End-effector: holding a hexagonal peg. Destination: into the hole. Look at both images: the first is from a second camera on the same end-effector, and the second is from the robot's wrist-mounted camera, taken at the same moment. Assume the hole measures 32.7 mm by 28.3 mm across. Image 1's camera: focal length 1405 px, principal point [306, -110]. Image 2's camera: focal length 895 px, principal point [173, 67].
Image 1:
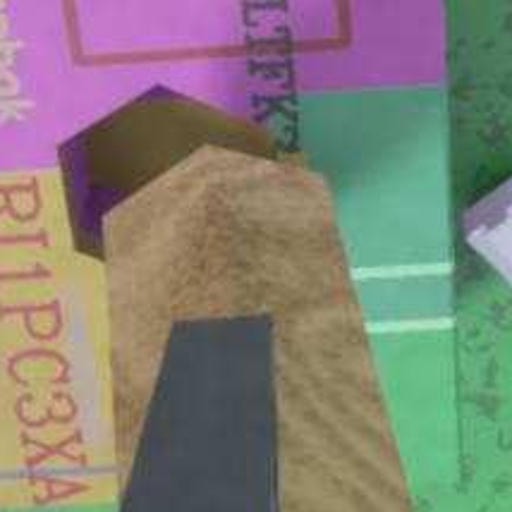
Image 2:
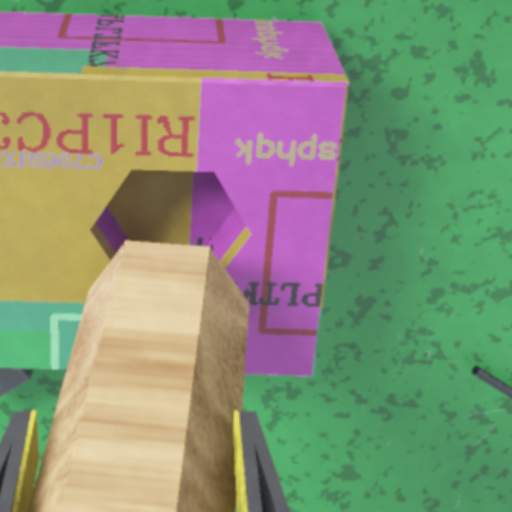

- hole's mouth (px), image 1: [172, 192]
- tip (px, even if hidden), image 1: [221, 237]
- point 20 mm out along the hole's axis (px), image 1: [157, 290]
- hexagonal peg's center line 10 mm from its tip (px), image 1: [231, 295]
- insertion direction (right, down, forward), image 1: [0.00, -0.38, 0.93]
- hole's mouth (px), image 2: [170, 232]
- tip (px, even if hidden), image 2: [169, 292]
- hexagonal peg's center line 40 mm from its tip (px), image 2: [137, 477]
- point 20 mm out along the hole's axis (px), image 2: [170, 292]
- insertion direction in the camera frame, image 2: [0.00, -0.38, 0.93]
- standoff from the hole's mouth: 0.0104 m
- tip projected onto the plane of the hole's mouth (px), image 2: [169, 261]
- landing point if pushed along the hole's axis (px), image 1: [226, 188]
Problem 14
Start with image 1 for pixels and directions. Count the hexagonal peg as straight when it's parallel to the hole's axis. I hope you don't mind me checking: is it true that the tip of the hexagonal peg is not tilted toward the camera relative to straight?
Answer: No
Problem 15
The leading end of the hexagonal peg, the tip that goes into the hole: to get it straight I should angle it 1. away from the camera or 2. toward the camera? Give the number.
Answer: 1
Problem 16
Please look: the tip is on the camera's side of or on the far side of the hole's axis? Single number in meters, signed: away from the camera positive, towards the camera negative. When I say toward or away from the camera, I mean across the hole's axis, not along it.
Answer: -0.0015
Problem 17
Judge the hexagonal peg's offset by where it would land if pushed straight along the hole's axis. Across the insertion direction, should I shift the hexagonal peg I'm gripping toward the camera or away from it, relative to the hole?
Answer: I should shift it away from the camera.
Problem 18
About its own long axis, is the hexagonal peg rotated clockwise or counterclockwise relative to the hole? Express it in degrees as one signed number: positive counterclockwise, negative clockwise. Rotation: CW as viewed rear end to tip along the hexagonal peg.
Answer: +2
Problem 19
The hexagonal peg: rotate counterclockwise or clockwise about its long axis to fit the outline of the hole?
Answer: clockwise
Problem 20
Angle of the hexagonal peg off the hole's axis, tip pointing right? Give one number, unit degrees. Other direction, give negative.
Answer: -10
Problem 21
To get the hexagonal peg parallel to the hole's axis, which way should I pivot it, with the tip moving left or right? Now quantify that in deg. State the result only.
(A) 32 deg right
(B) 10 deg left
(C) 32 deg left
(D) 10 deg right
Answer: D
